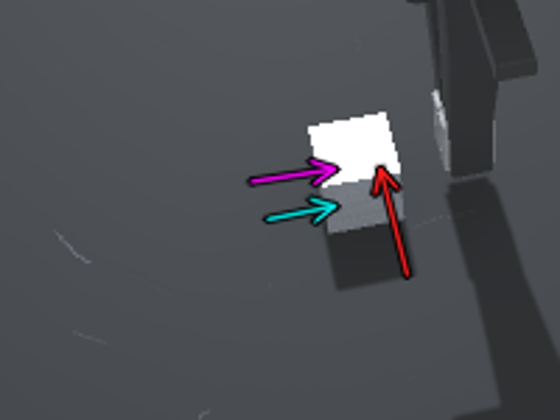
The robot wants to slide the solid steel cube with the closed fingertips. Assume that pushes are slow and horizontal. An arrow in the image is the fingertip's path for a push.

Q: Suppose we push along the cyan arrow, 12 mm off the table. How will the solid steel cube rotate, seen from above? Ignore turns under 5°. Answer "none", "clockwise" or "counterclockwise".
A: counterclockwise
